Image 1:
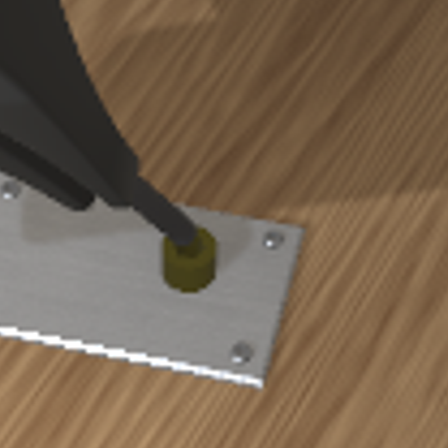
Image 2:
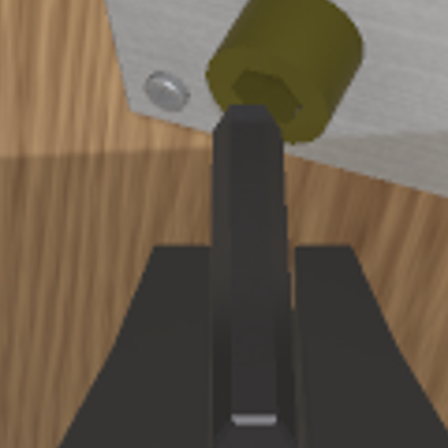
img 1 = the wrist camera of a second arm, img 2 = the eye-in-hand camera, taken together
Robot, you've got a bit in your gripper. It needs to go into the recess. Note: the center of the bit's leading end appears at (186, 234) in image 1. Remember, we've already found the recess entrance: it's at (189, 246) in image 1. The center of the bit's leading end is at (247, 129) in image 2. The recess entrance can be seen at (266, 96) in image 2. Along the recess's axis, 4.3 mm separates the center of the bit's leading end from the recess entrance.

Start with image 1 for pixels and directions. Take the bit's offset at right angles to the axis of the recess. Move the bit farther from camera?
Yes

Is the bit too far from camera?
No

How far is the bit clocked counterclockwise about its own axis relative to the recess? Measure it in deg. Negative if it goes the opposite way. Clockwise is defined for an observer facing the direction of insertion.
-3

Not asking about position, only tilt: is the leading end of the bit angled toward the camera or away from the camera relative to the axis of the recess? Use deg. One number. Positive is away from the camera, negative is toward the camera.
12

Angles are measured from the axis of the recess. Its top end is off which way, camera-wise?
Toward the camera.

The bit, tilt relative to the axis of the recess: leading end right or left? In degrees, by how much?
right, 30°

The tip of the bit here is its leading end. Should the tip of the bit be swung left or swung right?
It should be swung left.
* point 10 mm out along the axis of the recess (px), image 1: (189, 212)
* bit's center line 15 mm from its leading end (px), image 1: (146, 200)
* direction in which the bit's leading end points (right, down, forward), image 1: [0.51, 0.31, 0.80]
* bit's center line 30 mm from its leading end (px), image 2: (252, 368)
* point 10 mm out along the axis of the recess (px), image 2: (213, 186)
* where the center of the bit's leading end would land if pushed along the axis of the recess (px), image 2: (269, 91)
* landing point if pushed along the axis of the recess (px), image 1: (186, 249)

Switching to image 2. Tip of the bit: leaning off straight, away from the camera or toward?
Away

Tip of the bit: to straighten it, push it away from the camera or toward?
Toward
